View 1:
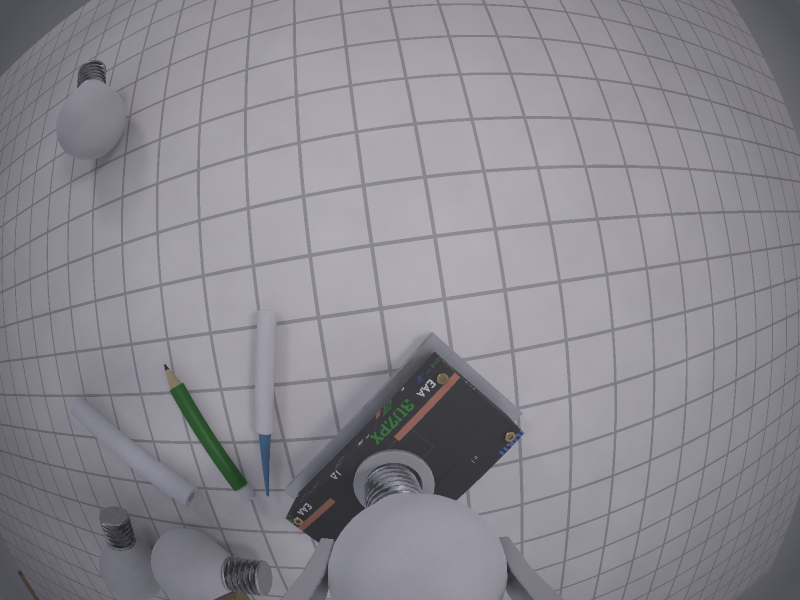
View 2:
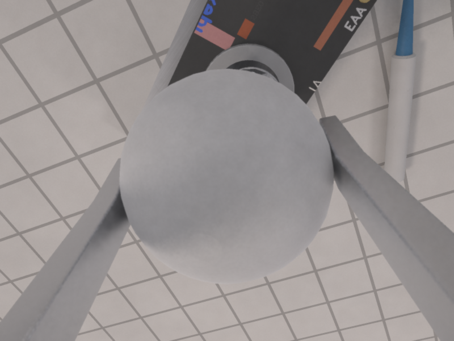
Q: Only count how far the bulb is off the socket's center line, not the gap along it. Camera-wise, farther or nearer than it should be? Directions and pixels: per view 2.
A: Farther

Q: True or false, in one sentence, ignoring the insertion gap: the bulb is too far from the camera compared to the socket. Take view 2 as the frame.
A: True, it is too far from the camera.

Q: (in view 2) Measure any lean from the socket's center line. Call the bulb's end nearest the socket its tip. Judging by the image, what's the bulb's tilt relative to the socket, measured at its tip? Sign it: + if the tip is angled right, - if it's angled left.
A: 9°

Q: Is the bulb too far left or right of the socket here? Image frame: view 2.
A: right
